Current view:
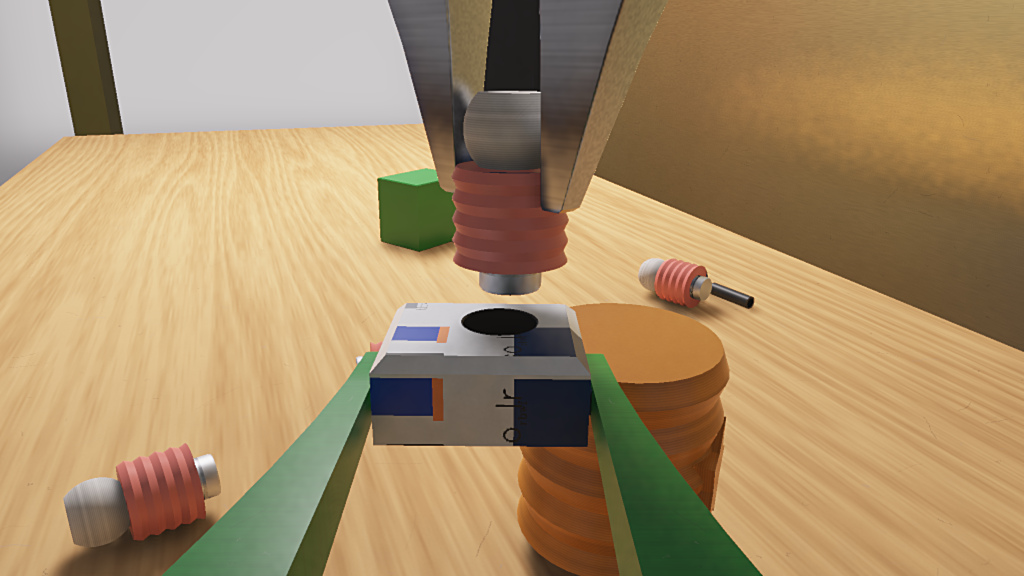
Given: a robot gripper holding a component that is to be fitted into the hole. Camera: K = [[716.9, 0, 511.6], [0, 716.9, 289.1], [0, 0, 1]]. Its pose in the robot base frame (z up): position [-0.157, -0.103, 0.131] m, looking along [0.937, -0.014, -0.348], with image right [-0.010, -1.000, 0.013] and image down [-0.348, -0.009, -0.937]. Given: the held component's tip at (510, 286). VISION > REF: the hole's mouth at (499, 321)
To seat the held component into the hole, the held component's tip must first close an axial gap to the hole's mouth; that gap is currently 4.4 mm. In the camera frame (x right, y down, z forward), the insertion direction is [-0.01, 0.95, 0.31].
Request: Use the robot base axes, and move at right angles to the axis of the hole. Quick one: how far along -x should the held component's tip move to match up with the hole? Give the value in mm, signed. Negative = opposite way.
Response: 7.9
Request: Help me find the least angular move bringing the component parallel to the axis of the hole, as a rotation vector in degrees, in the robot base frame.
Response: [0, -1, 0]
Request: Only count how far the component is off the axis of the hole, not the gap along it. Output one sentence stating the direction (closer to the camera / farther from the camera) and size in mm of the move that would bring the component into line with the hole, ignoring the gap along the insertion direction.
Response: Move it 7.9 mm closer to the camera.
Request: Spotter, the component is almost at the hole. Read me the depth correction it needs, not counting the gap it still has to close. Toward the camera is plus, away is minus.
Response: +7.9 mm
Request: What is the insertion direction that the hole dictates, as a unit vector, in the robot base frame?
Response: [-0.04, 0.00, -1.00]
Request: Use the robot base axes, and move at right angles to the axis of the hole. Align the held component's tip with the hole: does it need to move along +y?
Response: yes
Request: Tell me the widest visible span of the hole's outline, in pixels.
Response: 74 px
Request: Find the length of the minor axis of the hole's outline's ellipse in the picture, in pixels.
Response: 26 px
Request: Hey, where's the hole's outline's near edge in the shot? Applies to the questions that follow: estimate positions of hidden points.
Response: (499, 335)
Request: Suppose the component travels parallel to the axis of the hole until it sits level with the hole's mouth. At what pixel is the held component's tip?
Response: (509, 307)
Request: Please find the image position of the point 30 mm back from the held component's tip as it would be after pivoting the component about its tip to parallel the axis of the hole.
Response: (511, 134)
